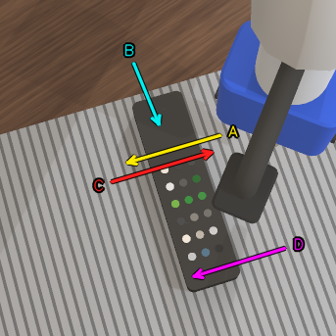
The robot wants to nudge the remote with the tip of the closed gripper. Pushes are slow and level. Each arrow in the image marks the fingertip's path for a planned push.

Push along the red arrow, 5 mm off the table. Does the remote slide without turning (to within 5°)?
No.
